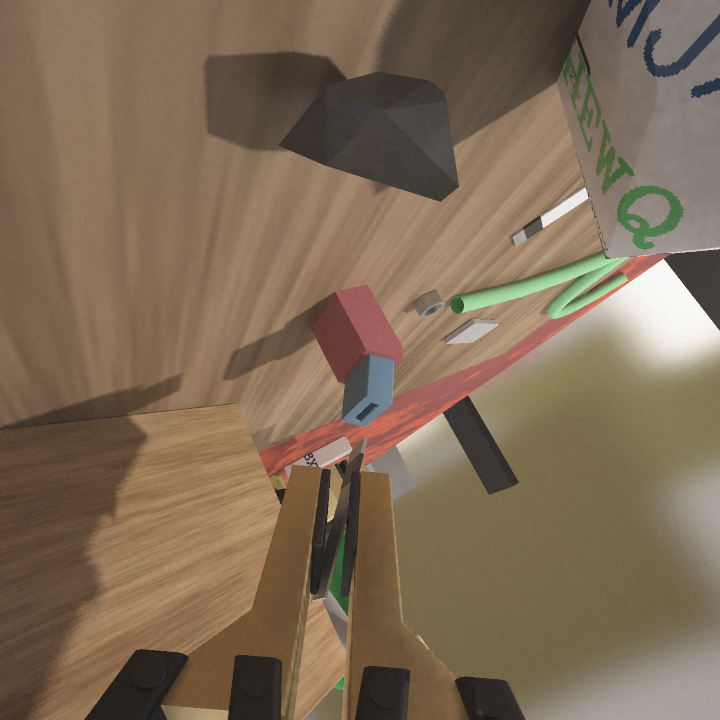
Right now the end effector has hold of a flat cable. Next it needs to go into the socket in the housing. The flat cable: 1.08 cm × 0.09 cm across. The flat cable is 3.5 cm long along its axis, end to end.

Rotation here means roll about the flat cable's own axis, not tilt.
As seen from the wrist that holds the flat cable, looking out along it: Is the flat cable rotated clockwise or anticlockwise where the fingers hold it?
Clockwise
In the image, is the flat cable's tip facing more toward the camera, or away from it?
Away
